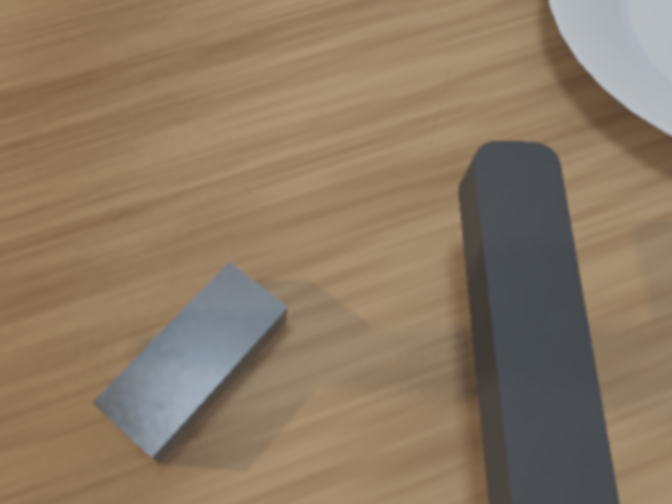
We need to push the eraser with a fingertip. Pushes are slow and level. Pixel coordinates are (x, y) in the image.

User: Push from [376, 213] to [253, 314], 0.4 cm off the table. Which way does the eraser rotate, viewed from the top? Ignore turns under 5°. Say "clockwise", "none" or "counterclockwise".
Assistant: none
